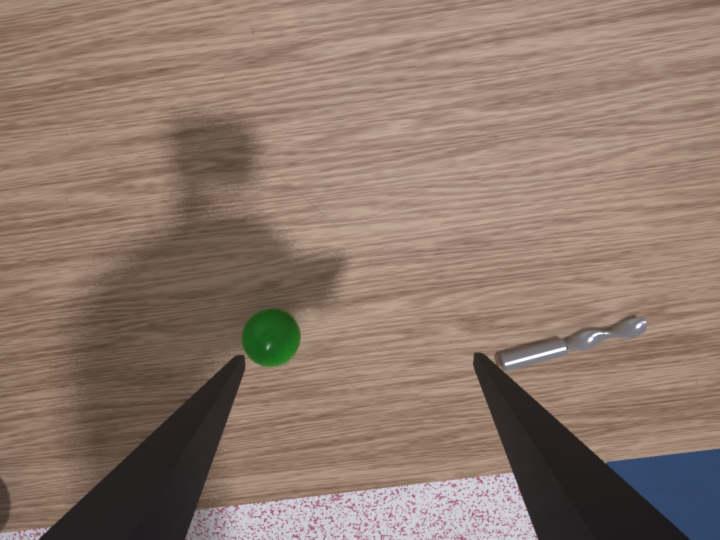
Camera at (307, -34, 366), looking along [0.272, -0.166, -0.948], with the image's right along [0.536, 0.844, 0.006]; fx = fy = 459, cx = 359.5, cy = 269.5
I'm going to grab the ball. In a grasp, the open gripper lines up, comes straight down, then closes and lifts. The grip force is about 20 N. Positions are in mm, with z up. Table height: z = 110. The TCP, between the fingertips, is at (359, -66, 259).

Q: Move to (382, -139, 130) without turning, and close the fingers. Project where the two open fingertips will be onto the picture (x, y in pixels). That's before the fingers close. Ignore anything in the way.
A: (218, 338) and (324, 337)

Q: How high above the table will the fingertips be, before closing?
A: 20 mm

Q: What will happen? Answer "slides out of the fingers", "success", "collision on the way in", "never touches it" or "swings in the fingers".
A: success

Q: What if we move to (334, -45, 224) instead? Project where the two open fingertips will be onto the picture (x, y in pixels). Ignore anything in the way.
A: (278, 214) and (469, 213)

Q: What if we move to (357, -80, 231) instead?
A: (225, 333) and (410, 332)

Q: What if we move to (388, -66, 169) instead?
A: (327, 310) and (456, 309)

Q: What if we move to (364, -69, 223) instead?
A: (271, 324) and (447, 322)
